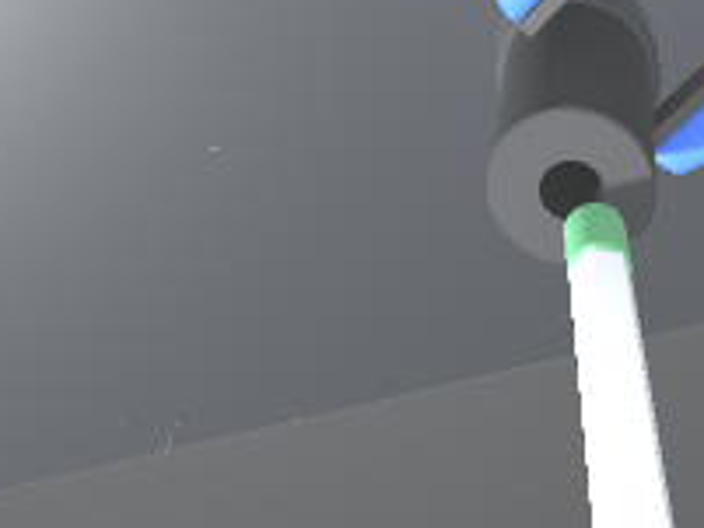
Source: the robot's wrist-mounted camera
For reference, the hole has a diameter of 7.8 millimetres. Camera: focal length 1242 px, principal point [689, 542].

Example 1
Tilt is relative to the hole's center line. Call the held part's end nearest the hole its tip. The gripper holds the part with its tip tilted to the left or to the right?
The tip is tilted to the left.
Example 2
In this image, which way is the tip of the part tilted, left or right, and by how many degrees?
Left, 4 degrees
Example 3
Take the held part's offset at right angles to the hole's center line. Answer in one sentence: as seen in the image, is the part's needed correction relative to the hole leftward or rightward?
Its needed correction is leftward.
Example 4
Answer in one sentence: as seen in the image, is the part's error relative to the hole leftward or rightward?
Its error is rightward.
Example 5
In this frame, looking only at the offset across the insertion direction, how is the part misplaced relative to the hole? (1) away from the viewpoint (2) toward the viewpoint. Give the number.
1
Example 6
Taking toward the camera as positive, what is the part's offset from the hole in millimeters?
-3.5 mm
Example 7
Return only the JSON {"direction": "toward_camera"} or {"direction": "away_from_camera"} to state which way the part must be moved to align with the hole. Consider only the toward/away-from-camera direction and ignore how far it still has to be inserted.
{"direction": "toward_camera"}
